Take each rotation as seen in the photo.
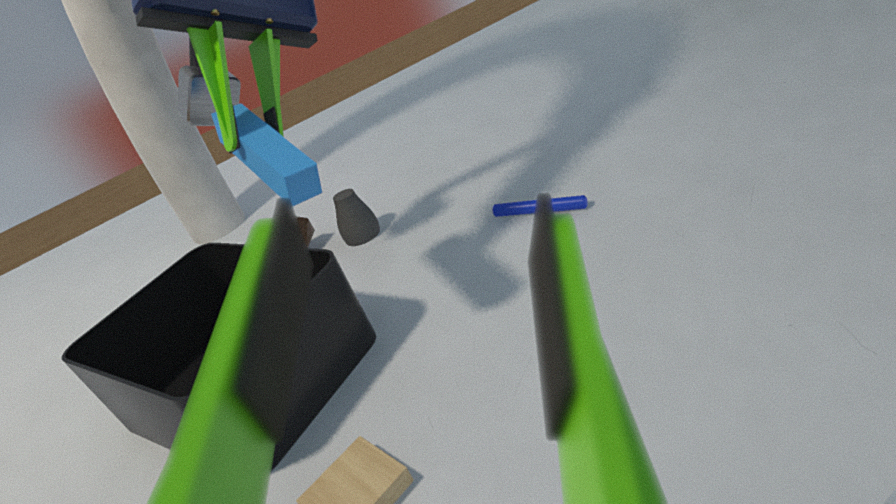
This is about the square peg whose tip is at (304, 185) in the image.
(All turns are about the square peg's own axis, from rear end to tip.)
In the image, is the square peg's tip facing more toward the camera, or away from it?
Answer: toward
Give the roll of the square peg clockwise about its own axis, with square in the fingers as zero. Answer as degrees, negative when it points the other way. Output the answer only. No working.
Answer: -22
